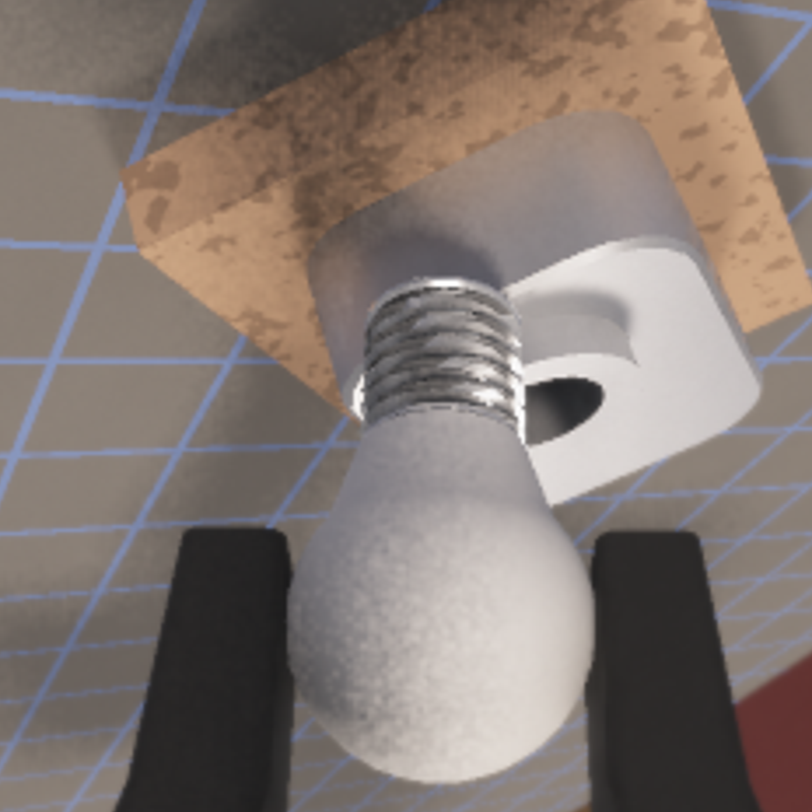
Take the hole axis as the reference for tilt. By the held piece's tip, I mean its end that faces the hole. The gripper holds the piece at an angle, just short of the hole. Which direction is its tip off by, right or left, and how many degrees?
Right, 15 degrees
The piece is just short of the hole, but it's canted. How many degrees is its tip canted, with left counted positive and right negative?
-15°
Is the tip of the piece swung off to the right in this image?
Yes.
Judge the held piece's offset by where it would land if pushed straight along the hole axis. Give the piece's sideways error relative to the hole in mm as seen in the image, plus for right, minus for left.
-6 mm
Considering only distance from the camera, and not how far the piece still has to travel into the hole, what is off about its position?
It is too close to the camera
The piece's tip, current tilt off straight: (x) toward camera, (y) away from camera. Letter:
y
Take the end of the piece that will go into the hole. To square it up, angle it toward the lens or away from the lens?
Toward the lens
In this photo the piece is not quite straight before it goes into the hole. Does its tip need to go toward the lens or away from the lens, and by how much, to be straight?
Toward the lens, 10°
